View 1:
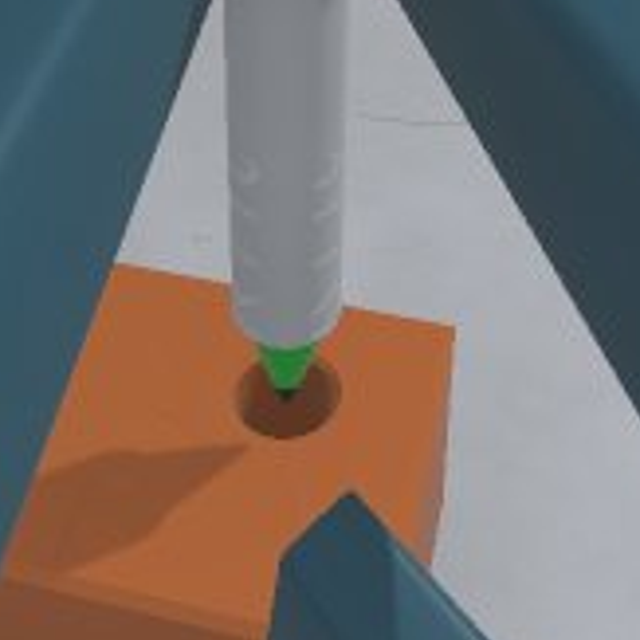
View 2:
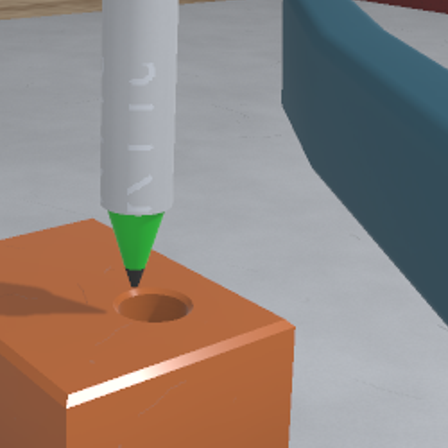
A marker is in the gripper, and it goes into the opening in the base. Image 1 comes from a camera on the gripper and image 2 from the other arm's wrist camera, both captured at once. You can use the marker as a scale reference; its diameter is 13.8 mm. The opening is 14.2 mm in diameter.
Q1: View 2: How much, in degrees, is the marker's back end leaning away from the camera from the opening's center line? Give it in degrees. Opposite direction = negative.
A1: 0
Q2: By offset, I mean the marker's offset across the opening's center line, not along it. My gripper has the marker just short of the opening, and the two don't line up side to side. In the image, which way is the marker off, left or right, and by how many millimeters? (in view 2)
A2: Left, 3.7 mm
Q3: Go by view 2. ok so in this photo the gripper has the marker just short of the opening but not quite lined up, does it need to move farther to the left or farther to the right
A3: farther to the right
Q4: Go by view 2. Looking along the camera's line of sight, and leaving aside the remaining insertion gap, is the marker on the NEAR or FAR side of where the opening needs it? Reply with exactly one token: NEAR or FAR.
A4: NEAR
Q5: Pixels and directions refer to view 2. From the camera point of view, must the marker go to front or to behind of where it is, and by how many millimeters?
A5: To behind, 5.5 mm
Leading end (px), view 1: [286, 399]
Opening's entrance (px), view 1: [283, 391]
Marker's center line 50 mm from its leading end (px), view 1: [286, 100]
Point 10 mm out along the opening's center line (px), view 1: [282, 340]
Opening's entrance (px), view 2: [153, 304]
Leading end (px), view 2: [134, 286]
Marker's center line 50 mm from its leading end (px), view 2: [139, 33]
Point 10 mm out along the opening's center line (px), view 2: [153, 258]
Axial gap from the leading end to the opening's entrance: 6.4 mm
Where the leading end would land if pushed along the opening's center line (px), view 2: [134, 316]
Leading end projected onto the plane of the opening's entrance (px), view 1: [287, 431]
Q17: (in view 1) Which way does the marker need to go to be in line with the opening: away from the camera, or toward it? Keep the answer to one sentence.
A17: It needs to go away from the camera.
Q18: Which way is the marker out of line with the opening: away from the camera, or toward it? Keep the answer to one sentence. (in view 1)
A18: It is out of line toward the camera.
